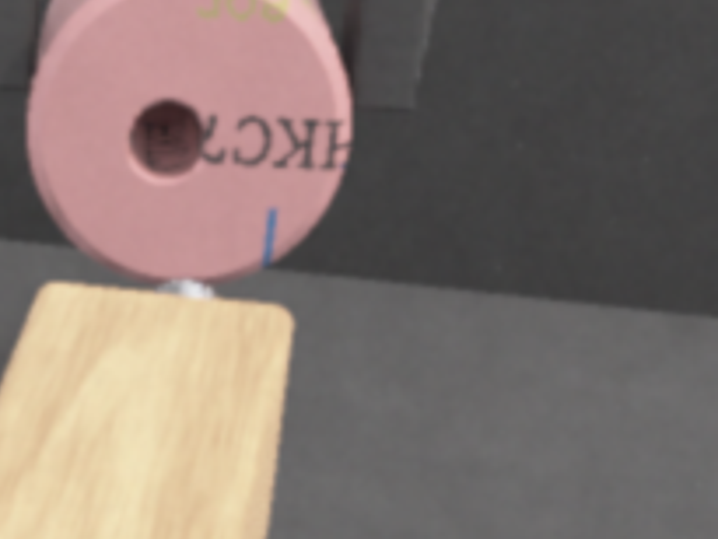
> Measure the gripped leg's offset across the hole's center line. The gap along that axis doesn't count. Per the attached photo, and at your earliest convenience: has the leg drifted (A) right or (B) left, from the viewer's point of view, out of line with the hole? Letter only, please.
A

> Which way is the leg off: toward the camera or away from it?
Away from the camera, 3 mm.

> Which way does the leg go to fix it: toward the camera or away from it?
Toward the camera, 3 mm.

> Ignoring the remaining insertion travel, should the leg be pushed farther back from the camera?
No.

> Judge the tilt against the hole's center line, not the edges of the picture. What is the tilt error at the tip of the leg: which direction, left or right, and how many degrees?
Right, 7°
